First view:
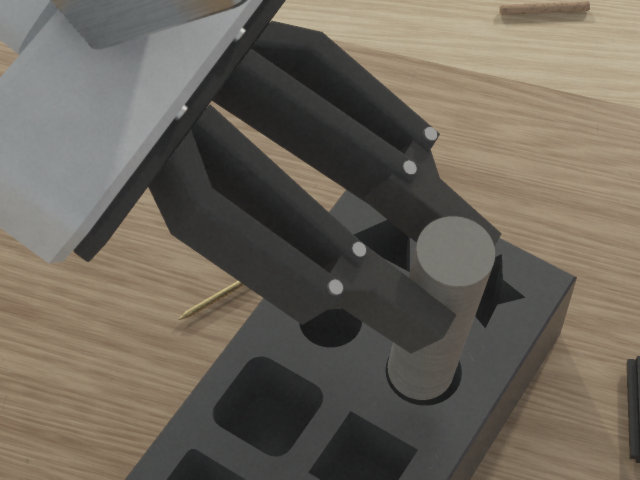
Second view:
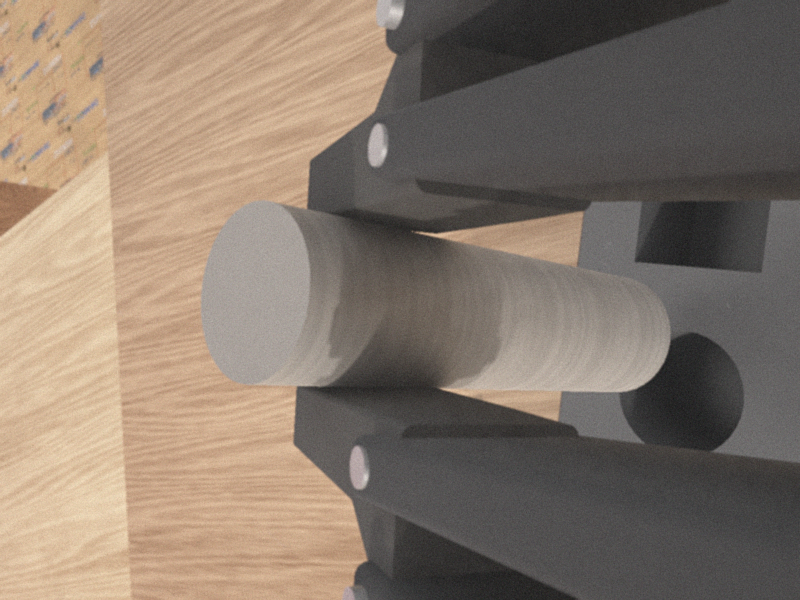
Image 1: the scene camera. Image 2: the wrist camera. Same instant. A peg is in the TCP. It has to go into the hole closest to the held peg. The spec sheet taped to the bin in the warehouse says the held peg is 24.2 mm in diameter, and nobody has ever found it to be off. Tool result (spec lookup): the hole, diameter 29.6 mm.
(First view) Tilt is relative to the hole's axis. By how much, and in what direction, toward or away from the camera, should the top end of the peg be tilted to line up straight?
4.0° away from the camera
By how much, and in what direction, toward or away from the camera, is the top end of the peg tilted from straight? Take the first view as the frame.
4.0° toward the camera
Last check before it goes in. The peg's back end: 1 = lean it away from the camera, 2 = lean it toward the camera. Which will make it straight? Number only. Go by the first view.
1
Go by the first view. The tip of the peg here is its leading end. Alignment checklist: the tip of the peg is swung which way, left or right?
left
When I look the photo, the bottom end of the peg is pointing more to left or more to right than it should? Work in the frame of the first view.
left
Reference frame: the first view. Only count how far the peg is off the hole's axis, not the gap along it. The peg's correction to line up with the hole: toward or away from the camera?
Away
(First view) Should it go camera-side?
No.
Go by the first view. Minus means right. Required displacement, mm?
-1.2 mm
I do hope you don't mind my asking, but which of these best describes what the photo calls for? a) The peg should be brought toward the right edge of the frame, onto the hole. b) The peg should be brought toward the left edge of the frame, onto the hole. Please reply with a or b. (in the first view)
a
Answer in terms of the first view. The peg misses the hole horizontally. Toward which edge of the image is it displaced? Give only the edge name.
left
